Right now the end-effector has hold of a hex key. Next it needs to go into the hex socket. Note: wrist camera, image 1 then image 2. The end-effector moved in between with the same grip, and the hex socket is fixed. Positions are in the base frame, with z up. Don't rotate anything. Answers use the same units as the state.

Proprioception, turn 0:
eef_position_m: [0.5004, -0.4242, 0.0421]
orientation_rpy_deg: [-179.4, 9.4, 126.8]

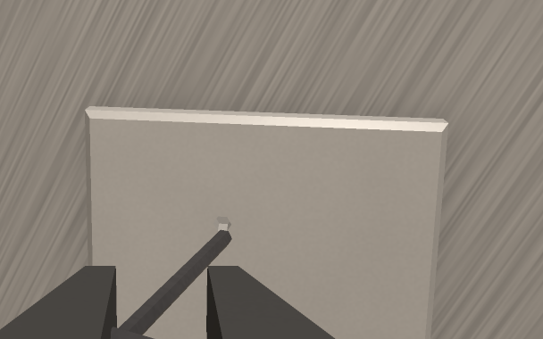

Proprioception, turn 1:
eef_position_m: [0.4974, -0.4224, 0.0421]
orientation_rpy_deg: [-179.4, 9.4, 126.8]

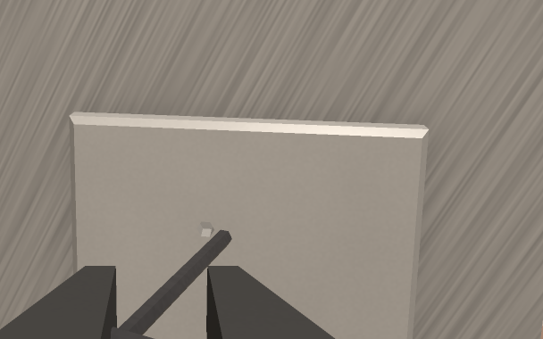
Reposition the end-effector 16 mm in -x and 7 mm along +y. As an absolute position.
[0.4814, -0.4154, 0.0421]
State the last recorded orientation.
[-179.4, 9.4, 126.8]
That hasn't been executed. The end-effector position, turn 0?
[0.5004, -0.4242, 0.0421]
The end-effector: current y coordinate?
-0.4224
